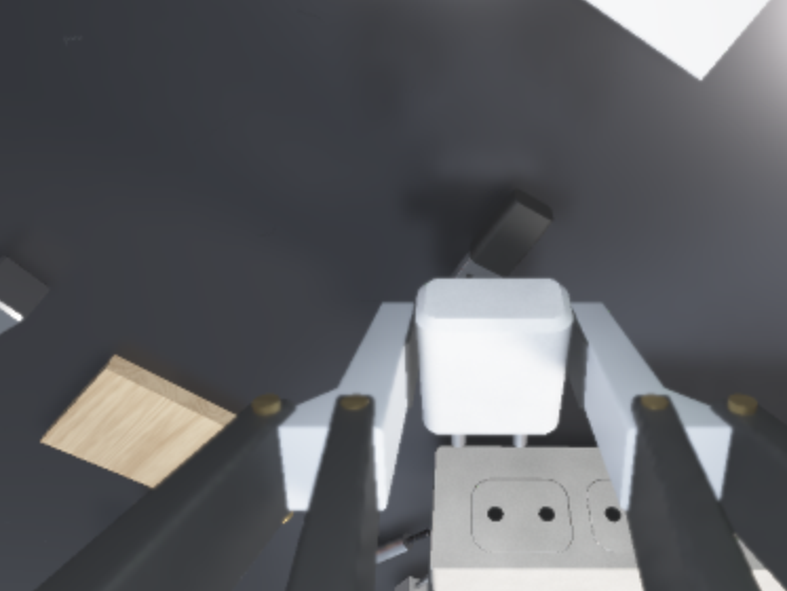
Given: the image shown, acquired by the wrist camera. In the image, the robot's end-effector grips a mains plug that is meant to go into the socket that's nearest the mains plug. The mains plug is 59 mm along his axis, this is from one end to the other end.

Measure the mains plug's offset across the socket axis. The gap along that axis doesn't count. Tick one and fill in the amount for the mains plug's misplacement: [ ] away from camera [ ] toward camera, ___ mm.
Toward camera, 5.2 mm
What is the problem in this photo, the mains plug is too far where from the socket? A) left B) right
A
